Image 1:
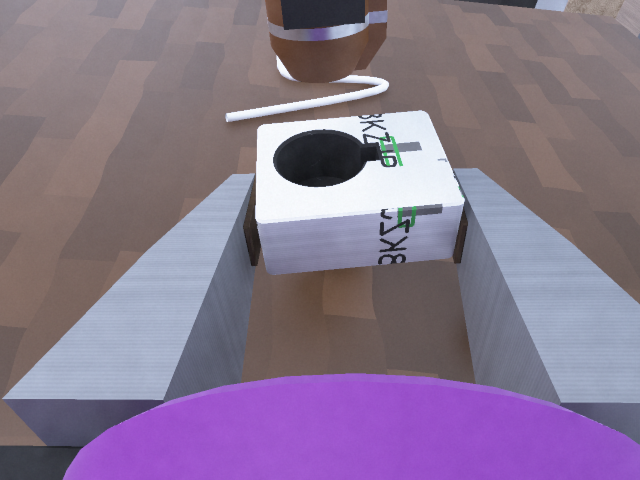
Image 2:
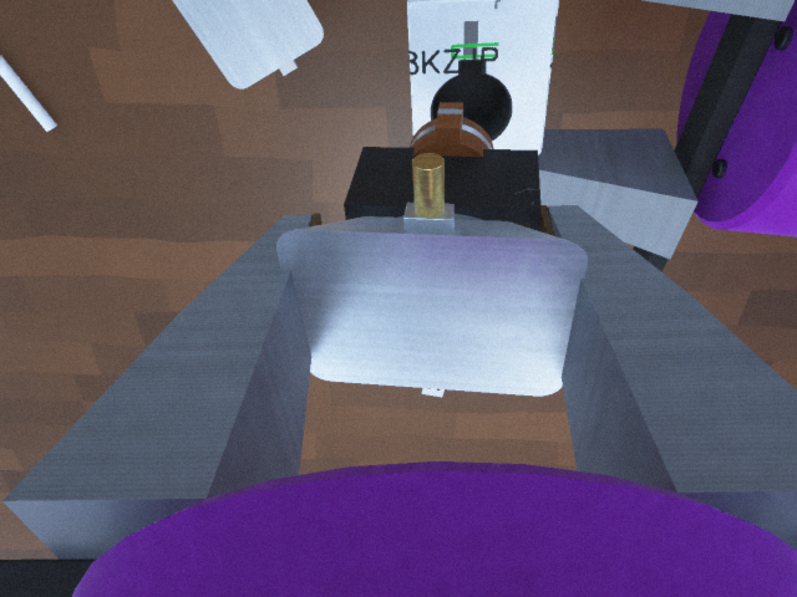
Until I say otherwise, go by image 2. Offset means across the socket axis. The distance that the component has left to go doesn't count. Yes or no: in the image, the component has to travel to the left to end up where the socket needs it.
No

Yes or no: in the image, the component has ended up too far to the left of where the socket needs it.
Yes

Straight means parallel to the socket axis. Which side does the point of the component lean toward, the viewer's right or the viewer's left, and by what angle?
The viewer's right, 7°

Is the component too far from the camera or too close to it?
Too close to the camera, by 2.3 mm.

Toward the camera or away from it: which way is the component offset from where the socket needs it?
Toward

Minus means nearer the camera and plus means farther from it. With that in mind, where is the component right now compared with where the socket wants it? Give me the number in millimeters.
-2.3 mm
